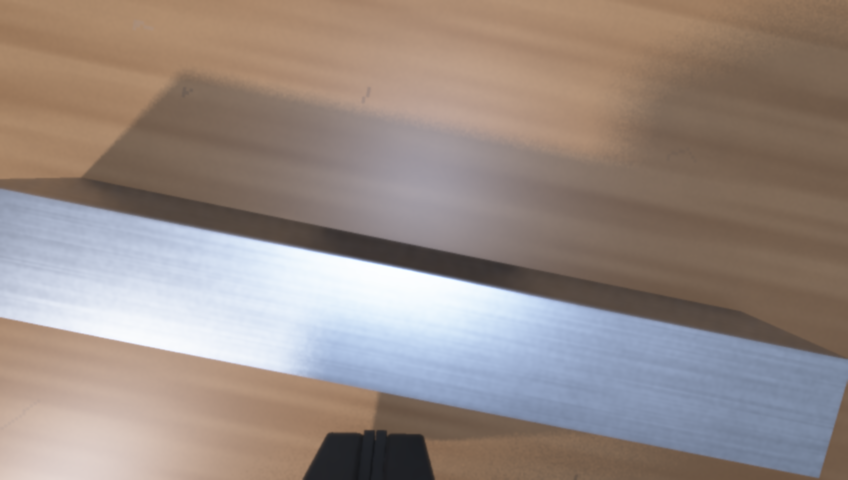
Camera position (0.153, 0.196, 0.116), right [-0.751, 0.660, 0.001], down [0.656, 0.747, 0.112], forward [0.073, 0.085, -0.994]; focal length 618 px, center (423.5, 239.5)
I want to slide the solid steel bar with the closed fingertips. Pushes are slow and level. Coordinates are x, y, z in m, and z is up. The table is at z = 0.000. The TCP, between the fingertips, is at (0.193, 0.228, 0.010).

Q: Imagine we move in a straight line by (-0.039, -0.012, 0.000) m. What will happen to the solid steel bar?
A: It slides, and turns counterclockwise by about 15° (seen from above).

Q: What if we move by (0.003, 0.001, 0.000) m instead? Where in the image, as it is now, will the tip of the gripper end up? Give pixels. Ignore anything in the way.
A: (364, 470)

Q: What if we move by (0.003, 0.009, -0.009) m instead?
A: (399, 479)

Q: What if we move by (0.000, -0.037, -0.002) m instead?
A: (238, 303)
